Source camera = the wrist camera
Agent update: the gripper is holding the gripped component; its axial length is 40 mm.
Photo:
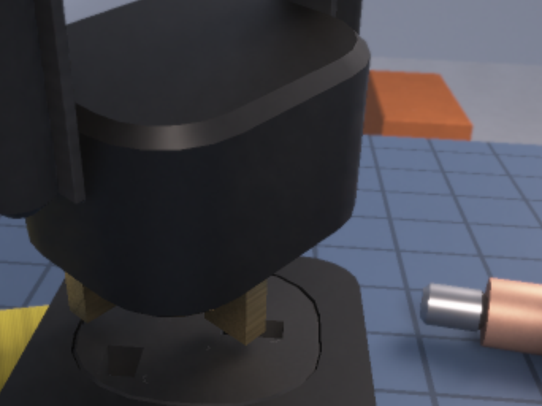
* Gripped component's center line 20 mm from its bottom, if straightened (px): (200, 173)
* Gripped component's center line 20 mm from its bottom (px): (194, 187)

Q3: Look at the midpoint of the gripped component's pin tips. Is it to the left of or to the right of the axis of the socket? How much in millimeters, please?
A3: Left, 1 mm
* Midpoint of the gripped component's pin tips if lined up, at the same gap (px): (201, 308)
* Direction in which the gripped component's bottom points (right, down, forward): [0.00, 0.82, 0.57]
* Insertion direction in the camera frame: [-0.04, 0.92, 0.39]
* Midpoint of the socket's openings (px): (200, 324)
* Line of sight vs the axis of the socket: 60 degrees

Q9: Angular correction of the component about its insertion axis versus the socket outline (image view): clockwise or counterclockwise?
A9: counterclockwise

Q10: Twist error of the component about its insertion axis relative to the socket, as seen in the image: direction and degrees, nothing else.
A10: clockwise 39°

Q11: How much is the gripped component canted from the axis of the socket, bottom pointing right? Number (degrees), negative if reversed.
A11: 2

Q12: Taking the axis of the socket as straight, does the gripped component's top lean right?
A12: No

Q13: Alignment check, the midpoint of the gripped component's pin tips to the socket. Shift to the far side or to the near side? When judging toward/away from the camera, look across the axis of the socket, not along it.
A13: Near side

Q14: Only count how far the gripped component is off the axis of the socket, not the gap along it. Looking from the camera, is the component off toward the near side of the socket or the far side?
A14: Far side
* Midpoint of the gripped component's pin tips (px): (197, 303)

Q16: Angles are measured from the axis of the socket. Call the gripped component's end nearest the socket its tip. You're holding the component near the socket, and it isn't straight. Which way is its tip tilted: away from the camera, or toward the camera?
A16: away
